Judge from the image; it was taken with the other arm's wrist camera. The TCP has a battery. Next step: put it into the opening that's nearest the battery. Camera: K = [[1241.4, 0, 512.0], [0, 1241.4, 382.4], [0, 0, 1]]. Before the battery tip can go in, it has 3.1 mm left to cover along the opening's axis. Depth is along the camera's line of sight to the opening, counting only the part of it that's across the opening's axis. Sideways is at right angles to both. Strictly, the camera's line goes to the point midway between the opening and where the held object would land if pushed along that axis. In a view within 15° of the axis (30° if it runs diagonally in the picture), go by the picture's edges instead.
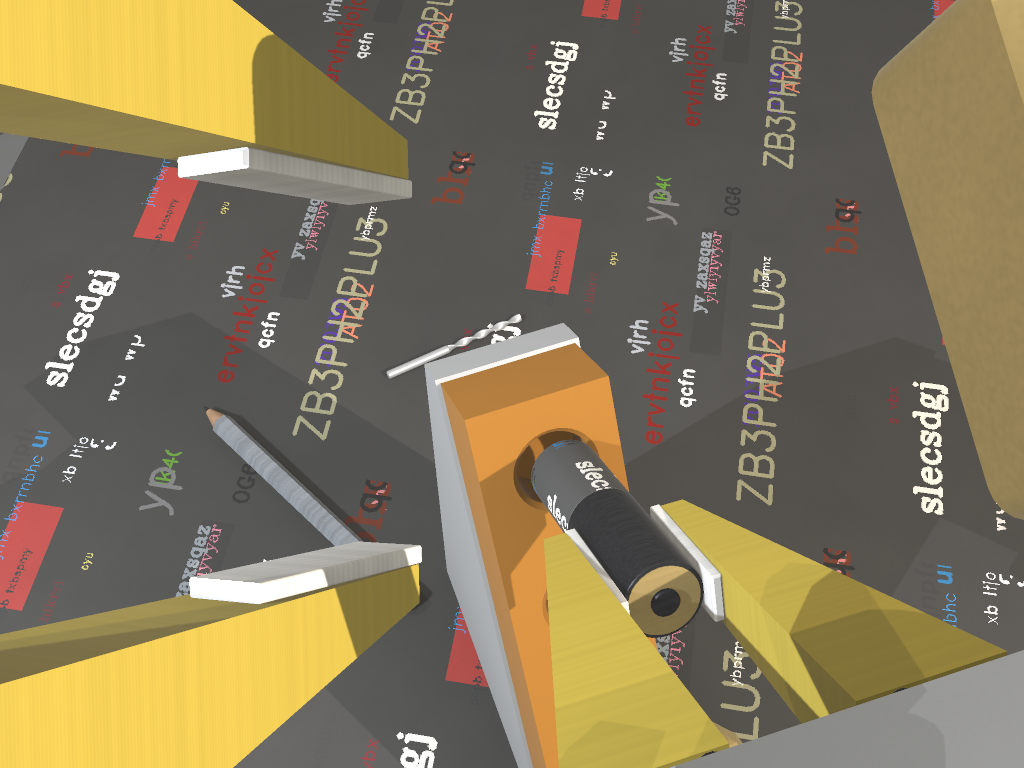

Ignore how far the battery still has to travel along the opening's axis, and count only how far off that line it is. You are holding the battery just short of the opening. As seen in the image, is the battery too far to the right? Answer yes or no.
Yes
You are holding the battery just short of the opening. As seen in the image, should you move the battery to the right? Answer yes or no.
No
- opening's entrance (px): (557, 470)
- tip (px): (564, 471)
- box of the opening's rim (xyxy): [518, 433, 594, 506]
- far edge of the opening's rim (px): (577, 496)
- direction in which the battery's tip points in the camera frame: [-0.28, -0.35, 0.89]
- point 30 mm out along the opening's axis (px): (597, 522)
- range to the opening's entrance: 32.1 cm
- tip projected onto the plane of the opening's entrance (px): (561, 466)
